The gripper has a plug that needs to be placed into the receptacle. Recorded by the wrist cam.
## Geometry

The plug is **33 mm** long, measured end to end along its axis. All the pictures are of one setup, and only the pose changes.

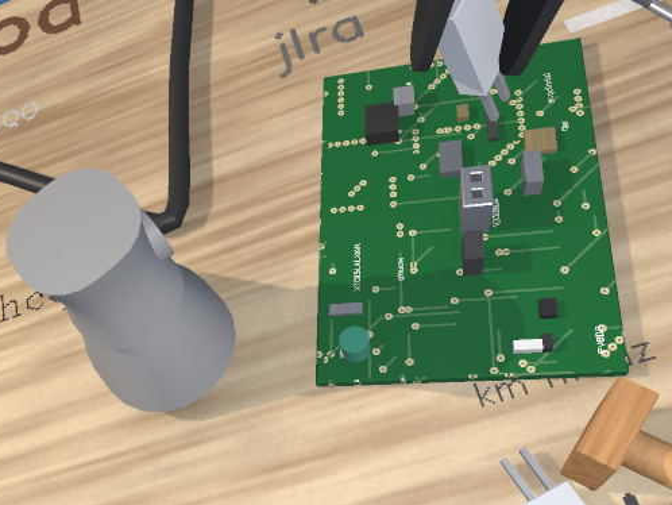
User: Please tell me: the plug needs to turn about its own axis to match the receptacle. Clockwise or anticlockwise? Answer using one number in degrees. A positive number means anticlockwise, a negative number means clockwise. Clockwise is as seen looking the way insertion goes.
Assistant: 31.2
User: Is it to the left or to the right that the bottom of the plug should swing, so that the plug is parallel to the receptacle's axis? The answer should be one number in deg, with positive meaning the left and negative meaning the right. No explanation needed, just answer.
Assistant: 19.7

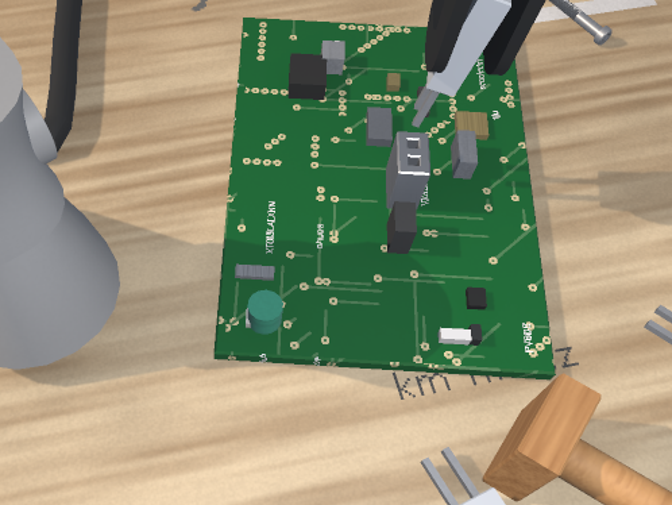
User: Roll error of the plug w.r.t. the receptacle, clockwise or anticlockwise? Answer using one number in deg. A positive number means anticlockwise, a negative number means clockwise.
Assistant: -6.6
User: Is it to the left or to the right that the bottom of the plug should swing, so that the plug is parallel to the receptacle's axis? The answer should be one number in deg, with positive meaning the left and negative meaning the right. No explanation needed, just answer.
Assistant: -11.0
